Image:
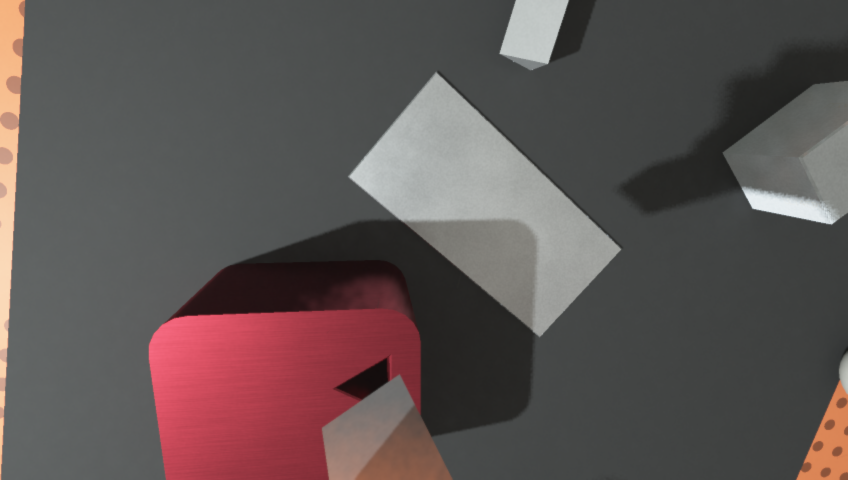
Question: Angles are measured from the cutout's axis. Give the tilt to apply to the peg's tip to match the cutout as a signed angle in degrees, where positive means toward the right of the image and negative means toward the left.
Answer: +10°

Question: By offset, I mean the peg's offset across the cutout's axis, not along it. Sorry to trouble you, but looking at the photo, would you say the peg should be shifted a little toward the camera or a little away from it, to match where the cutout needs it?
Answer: away

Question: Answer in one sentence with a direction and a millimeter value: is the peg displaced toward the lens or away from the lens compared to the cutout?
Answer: It is displaced 17 mm toward the lens.
